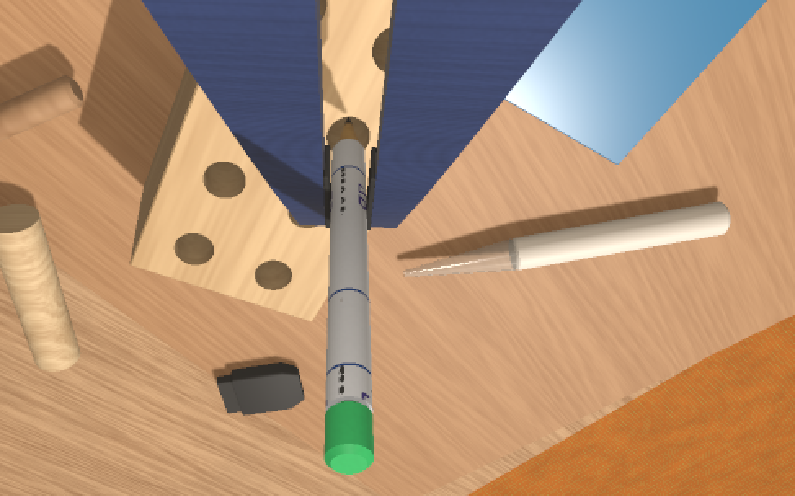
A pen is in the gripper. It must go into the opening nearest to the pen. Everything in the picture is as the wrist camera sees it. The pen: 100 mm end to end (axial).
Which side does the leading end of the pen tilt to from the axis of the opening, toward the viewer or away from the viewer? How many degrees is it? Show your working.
If it were straight, the pen would be seen about 28° from end-on
It's seen about 29° from end-on
Its rear end leans 29 - 28 = 1° away from the viewer, so its leading end points toward the viewer
=> Toward, 1 deg

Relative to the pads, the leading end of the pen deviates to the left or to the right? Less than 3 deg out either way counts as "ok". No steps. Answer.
ok

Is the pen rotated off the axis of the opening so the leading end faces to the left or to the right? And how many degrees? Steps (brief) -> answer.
Leading end at [348, 119]
50 mm back along its center line: [348, 250]
If it were straight, that would be at [373, 242]
The difference has a component of 26.2 px to the left
At about 5.14 px/mm, that's 26.2 / 5.14 = 5.1 mm
Its rear end leans asin(5.1 / 50) = 6° that way, so its leading end points to the right
=> Right, 6 deg

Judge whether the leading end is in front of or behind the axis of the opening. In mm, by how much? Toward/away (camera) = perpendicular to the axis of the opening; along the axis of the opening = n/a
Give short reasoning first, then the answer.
Leading end at [348, 119], opening at [348, 137]
Gap along the axis ≈ 1.8 mm
Pushed straight in, it lands at [347, 115]
Its miss has a component of 21.5 px toward the viewer
Scale that way ≈ 3.76 px/mm
Offset = 21.5 / 3.76 = 5.7 mm
=> In front, 5.7 mm

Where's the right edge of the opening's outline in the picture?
[369, 132]

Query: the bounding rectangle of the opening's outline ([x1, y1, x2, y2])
[326, 116, 369, 157]

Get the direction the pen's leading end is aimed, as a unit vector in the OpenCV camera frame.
[0.00, -0.74, 0.67]

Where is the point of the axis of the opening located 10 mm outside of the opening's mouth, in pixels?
[352, 158]

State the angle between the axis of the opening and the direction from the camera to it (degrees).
29 deg

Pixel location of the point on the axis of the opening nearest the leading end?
[349, 141]
